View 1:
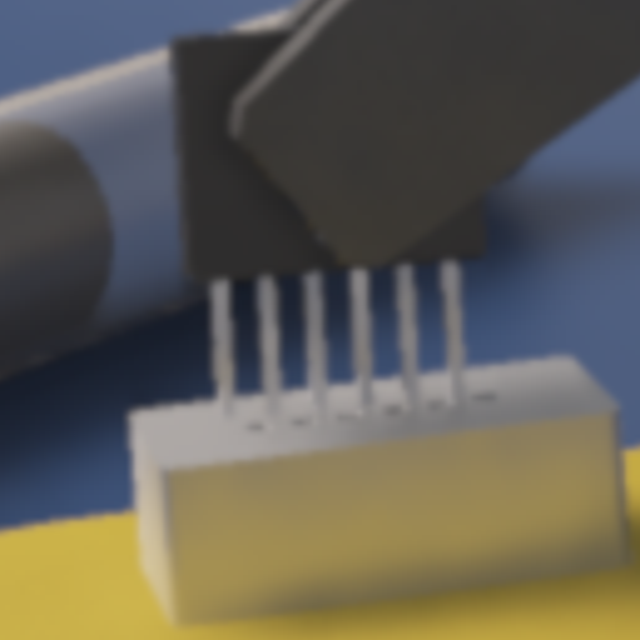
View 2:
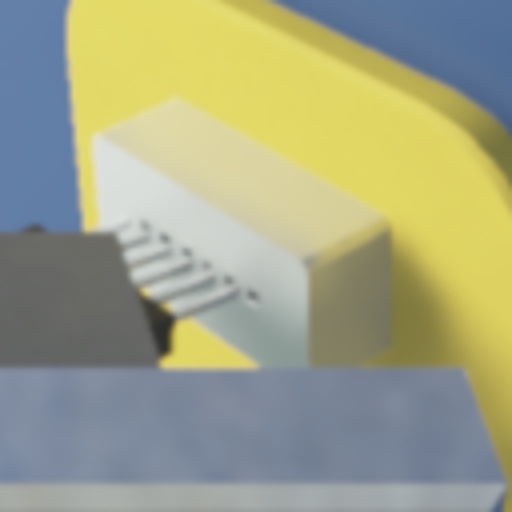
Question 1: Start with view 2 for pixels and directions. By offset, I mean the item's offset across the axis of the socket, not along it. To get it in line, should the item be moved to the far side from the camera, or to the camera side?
To the camera side, 1 mm.
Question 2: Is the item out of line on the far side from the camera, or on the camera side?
On the far side from the camera, 1 mm.
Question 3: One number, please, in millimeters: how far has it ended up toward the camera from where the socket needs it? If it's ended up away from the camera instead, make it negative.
-1 mm
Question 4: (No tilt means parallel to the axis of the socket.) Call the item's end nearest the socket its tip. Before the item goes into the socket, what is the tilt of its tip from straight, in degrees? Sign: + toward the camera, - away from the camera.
-6°
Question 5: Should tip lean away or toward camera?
toward
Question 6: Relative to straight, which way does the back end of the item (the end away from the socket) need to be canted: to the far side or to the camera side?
Far side
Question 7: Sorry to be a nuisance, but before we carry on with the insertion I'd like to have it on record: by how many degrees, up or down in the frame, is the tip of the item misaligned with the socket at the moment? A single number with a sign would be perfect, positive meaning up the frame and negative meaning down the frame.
-4°
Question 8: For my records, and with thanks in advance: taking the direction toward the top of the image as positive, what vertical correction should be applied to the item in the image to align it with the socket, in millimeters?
-1 mm
